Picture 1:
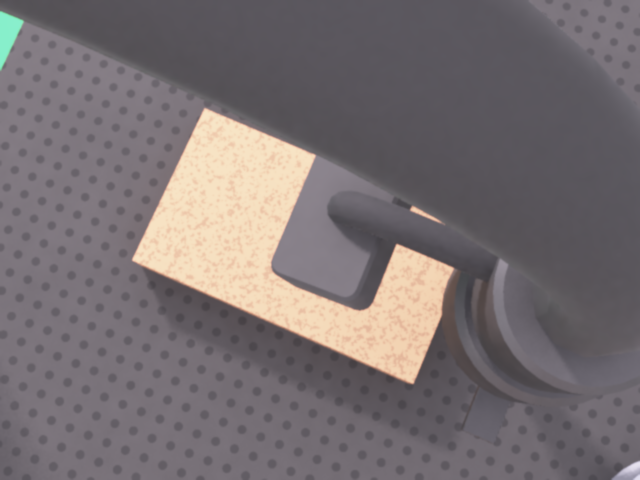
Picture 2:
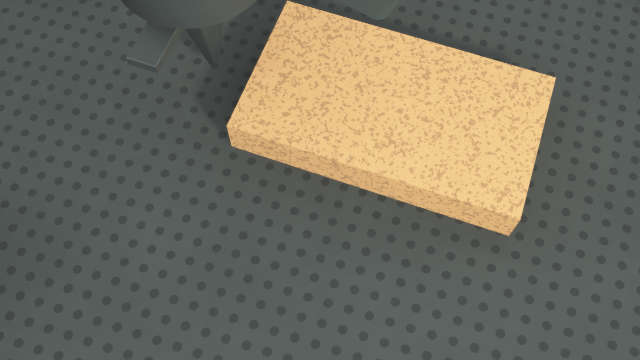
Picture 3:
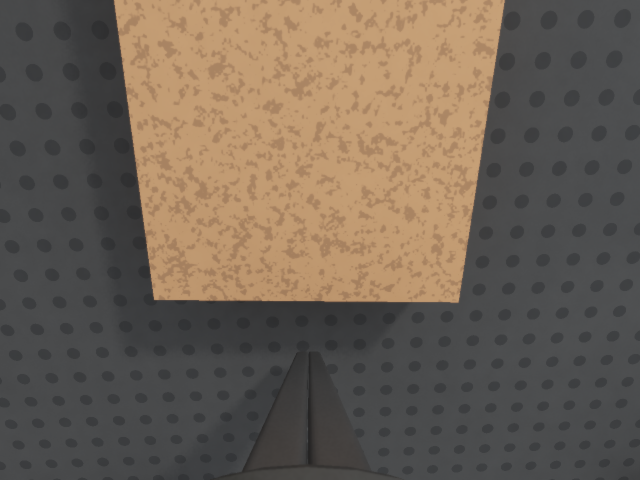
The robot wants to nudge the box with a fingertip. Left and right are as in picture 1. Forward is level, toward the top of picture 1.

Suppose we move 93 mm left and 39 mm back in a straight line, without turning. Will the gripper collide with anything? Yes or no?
Yes
